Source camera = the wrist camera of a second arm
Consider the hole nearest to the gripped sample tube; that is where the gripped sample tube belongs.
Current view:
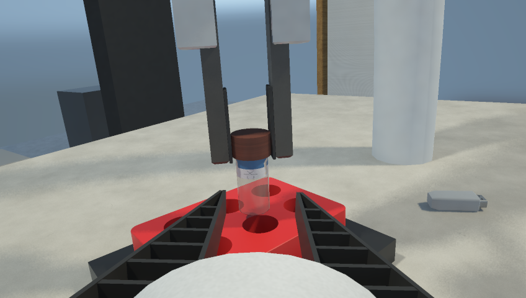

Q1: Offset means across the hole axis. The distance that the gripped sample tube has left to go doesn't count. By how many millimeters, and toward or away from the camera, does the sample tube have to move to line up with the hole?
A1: 6.7 mm toward the camera.

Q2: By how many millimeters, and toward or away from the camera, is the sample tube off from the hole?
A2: 6.7 mm away from the camera.

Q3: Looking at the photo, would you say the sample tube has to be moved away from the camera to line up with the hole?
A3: No

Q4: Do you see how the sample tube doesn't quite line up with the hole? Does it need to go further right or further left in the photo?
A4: It needs to go further right.

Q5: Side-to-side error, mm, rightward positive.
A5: -3.0 mm

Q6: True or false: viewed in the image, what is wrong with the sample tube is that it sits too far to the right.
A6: False
